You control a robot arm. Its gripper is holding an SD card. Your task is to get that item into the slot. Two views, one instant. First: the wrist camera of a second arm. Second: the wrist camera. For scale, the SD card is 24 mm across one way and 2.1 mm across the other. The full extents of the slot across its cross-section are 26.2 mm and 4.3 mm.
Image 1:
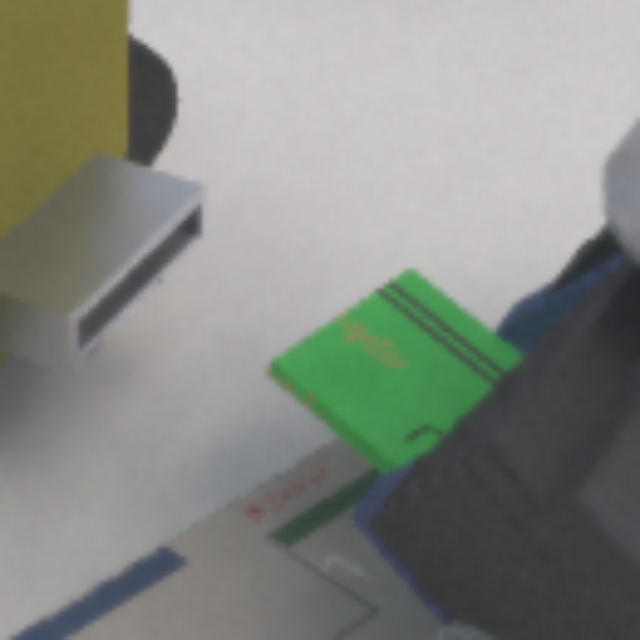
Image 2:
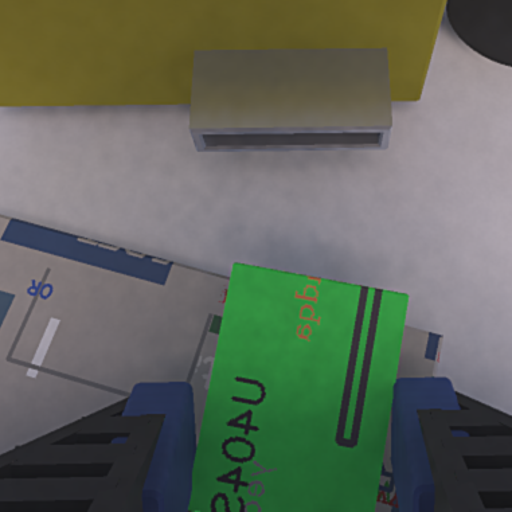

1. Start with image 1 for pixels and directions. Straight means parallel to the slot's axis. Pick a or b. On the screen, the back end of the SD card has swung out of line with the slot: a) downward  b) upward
a
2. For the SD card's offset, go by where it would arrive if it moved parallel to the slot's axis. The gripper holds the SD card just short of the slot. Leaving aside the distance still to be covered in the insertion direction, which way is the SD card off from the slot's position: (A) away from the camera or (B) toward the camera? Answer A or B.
A
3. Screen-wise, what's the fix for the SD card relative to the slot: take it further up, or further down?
Take it further down on the screen.
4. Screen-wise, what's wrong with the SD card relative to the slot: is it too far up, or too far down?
It's too far up on the screen.
